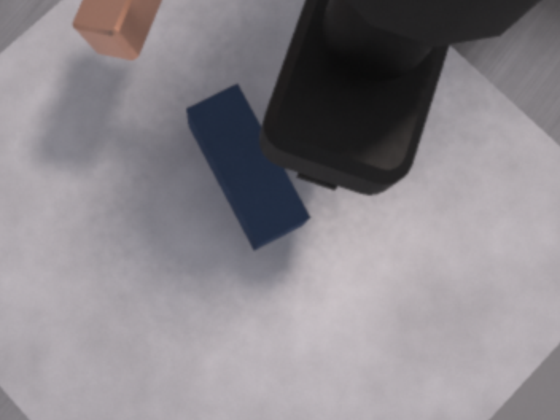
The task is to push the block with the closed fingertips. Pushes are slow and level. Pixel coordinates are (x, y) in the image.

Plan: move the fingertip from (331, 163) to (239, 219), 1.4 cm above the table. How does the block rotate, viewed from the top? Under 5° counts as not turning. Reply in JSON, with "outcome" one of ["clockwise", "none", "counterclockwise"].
{"outcome": "clockwise"}
